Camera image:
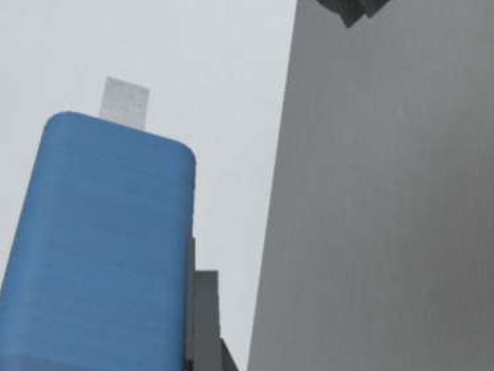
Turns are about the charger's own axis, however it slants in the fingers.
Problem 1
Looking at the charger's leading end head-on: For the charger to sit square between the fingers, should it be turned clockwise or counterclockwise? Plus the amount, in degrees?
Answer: 18 degrees clockwise
